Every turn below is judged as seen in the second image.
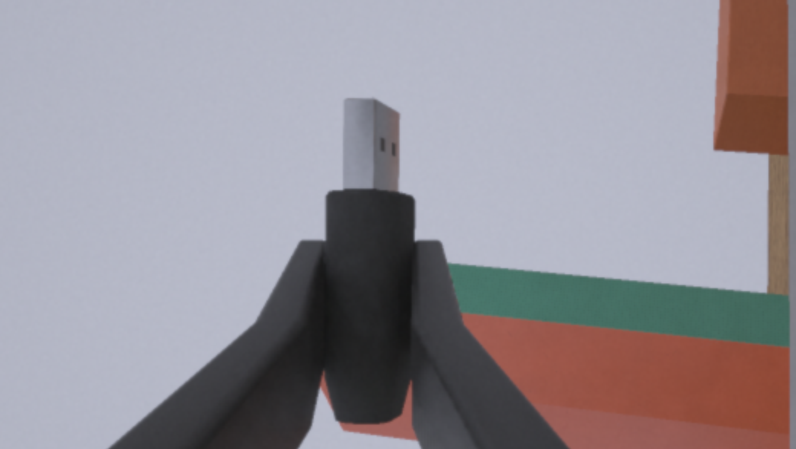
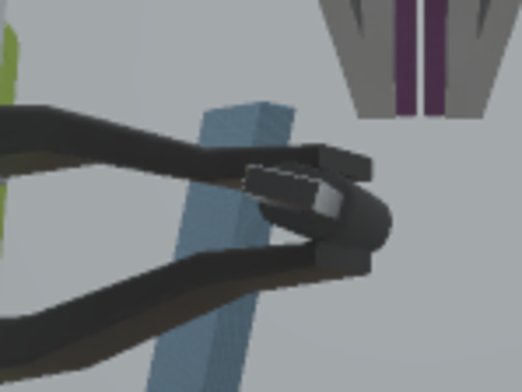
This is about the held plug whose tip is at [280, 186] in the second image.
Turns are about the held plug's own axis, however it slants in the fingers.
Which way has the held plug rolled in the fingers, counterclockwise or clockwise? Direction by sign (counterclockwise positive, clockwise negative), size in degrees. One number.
-14.2
